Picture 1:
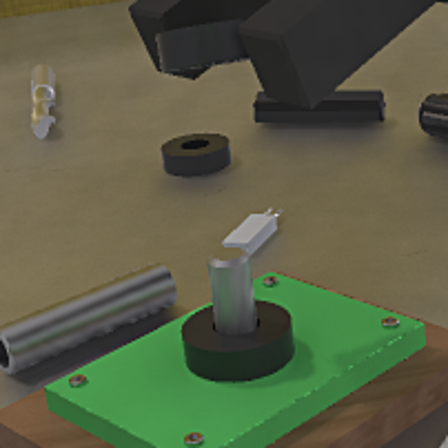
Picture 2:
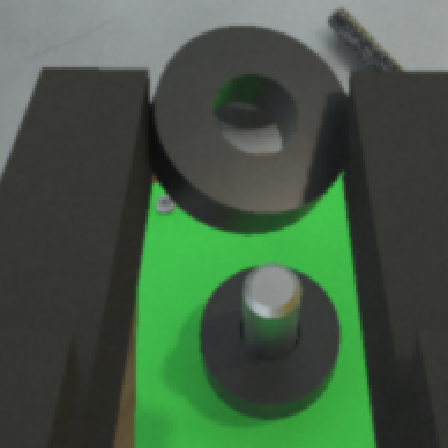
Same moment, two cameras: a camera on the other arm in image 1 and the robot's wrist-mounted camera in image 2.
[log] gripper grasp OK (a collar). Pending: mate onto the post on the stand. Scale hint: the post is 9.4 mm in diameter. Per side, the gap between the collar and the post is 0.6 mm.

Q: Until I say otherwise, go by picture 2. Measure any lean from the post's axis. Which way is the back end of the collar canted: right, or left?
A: It's canted right.

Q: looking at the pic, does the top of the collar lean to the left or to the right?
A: right

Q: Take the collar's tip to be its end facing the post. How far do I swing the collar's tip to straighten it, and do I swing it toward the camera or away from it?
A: 7.6°, toward the camera

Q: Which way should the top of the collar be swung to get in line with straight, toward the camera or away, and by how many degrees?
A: Away from the camera, 7.6°

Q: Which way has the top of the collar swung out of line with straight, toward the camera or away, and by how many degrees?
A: Toward the camera, 7.6°

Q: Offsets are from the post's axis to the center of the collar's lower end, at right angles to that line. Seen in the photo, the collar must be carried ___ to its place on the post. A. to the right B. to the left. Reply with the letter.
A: A

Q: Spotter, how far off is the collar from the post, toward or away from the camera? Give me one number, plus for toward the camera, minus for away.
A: +1 mm
